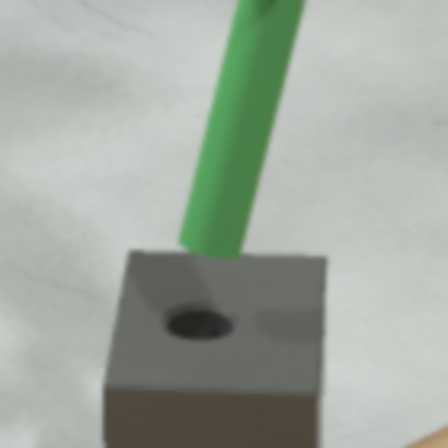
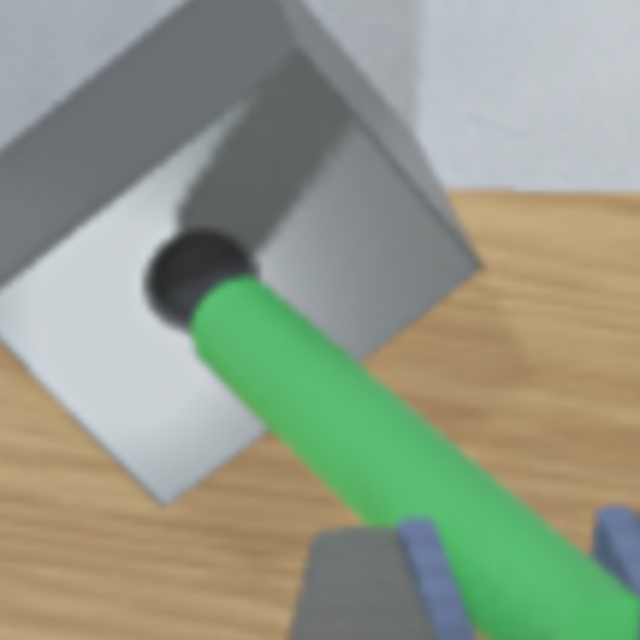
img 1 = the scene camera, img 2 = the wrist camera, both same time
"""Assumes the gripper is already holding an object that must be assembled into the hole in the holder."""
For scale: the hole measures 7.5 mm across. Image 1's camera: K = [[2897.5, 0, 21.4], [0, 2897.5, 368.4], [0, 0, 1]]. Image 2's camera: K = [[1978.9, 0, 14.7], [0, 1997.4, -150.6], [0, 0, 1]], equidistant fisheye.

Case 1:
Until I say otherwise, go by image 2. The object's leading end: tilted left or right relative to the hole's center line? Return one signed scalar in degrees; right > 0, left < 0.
-19.8
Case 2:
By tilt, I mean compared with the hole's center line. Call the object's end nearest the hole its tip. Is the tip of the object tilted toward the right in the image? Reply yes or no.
no
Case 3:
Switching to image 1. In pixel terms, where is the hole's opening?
(200, 321)
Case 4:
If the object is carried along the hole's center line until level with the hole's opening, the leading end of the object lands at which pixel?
(208, 314)
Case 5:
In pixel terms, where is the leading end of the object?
(208, 249)
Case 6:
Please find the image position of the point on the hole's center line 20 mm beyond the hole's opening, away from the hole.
(200, 159)
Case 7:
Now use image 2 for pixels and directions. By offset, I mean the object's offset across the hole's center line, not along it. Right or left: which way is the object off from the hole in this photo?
It's off to the right.
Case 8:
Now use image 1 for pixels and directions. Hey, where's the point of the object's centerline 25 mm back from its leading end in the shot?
(264, 29)
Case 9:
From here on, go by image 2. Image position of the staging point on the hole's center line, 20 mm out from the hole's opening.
(228, 413)
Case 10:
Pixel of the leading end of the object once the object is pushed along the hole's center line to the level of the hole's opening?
(225, 276)
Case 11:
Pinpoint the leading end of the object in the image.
(237, 326)
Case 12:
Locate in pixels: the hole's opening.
(201, 281)
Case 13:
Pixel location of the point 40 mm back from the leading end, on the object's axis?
(559, 618)
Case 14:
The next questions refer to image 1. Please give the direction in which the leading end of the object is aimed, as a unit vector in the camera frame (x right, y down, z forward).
[-0.22, 0.94, 0.27]
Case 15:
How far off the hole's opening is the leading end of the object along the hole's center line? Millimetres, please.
8 mm
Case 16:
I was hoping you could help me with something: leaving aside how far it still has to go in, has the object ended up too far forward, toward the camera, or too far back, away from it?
back
